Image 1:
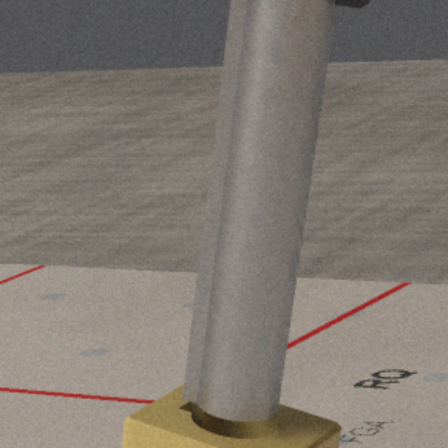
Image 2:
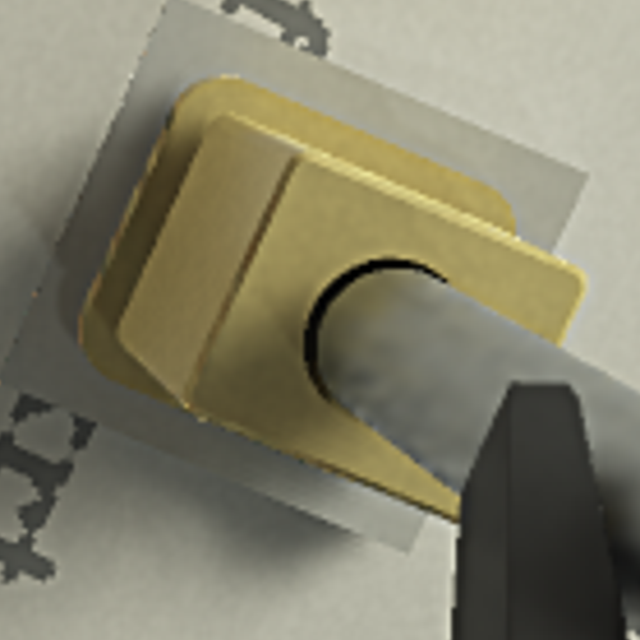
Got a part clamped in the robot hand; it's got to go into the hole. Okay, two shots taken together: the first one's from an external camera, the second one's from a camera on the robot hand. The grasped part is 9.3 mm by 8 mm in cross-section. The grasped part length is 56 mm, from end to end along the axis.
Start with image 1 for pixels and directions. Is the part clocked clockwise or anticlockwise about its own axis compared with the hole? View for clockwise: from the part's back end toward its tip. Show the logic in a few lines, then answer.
Across its tip, its midline runs from [190, 397] to [284, 412]
Matched to the hole, that would run from [195, 391] to [279, 418]
So it's rolled about 22° anticlockwise
So: Anticlockwise
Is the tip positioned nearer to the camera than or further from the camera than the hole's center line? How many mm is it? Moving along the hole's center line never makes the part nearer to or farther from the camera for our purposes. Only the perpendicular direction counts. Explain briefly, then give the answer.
Image 1: tip at [237, 405], hole at [235, 420]
Image 2: tip at [394, 345], hole at [386, 341]
Let g be the gap along the axis, d the offset away from image 1's camera, and s the offset to the right in image 1
s ≈ 0.0 mm
In image 1 it looks 1.5 mm out along the axis: 0.92 g + 0.39 d = 1.5
In image 2 it looks 0.0 mm across the axis (down is positive): 0.82 d + 0.57 s = 0.0
Solving: g = 1.6 mm, d = 0.0 mm
So: 0.0 mm
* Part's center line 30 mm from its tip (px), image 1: [277, 104]
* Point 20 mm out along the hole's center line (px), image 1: [261, 225]
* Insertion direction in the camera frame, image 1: [-0.13, 0.90, 0.42]
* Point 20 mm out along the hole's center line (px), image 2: [487, 408]
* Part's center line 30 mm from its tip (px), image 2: [557, 454]
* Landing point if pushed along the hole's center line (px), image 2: [386, 340]
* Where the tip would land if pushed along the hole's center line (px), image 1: [235, 420]
